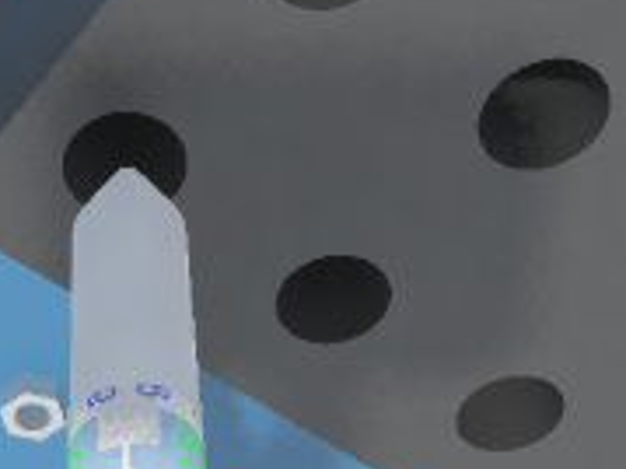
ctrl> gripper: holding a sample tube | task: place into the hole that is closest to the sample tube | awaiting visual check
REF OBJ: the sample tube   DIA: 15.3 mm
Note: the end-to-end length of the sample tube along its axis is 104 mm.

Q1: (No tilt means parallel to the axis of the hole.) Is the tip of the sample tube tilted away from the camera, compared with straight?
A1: Yes
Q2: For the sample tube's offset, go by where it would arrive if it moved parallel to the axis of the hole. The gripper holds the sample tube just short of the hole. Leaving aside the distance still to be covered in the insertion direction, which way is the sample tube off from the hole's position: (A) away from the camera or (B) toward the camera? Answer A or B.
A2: B
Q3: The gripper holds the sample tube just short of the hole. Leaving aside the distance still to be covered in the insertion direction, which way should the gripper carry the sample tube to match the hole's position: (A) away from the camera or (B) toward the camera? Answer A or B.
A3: A
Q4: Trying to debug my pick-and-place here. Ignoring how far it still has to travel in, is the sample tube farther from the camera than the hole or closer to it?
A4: Closer
